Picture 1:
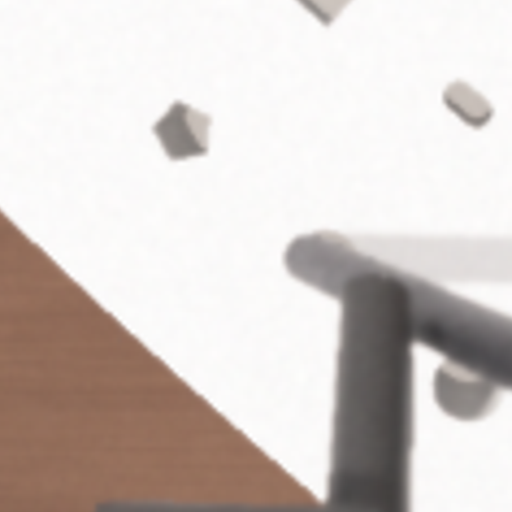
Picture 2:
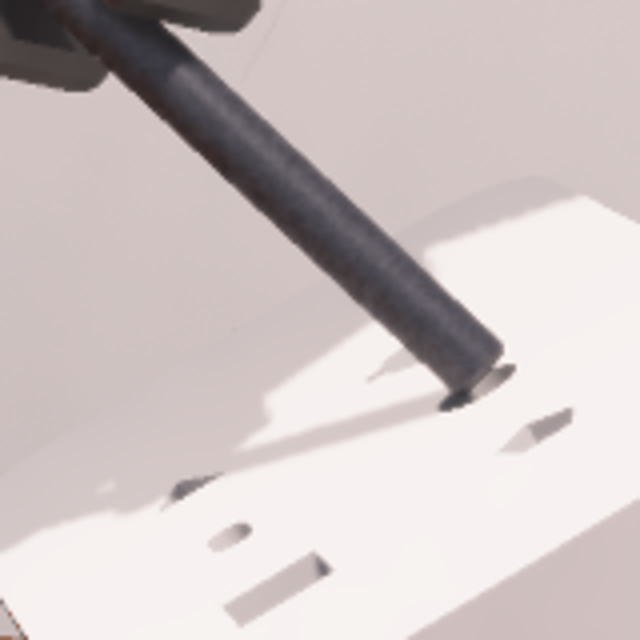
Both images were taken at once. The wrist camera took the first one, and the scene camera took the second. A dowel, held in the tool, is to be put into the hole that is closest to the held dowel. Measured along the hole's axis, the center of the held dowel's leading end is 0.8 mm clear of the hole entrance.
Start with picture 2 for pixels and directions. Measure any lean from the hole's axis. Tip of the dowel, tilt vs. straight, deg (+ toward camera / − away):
16°
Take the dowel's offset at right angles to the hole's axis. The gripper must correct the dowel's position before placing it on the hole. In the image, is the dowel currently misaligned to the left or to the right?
To the right
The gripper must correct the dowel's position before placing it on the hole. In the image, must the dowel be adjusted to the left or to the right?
To the left
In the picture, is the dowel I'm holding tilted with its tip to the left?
No
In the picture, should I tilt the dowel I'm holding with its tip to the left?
Yes
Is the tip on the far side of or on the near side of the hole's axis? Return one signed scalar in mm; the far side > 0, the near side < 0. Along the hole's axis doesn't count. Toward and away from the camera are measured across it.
-1.4
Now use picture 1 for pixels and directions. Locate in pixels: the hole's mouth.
(325, 261)
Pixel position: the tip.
(305, 257)
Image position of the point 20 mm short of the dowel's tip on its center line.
(391, 297)
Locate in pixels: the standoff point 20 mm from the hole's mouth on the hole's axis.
(299, 303)
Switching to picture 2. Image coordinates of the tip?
(485, 374)
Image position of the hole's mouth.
(476, 388)
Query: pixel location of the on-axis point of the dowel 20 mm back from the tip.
(246, 150)
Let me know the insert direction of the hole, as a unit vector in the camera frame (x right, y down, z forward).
[0.50, 0.83, 0.25]
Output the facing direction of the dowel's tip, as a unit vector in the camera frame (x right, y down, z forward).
[0.72, 0.69, -0.07]
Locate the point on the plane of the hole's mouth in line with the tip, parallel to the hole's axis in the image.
(491, 386)
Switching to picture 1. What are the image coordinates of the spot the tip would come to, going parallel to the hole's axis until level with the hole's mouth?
(306, 255)
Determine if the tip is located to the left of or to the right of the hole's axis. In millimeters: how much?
Left, 1.5 mm
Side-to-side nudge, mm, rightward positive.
1.5 mm
